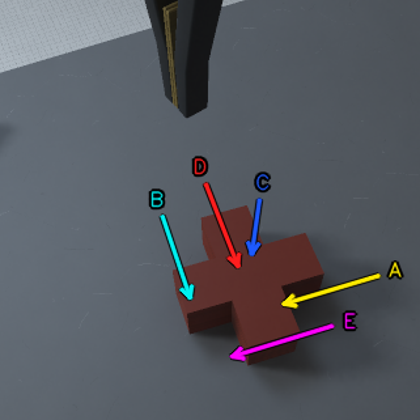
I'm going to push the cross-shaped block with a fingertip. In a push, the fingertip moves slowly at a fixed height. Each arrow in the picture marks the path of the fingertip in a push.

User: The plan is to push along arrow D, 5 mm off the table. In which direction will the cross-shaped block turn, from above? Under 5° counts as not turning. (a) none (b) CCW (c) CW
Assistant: a
